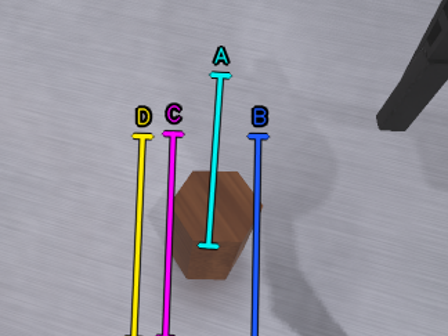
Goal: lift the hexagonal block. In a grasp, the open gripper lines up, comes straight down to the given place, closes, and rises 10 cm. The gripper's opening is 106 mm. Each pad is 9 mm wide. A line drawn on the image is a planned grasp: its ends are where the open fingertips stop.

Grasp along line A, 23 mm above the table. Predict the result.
A finger hits the hexagonal block on the way in.
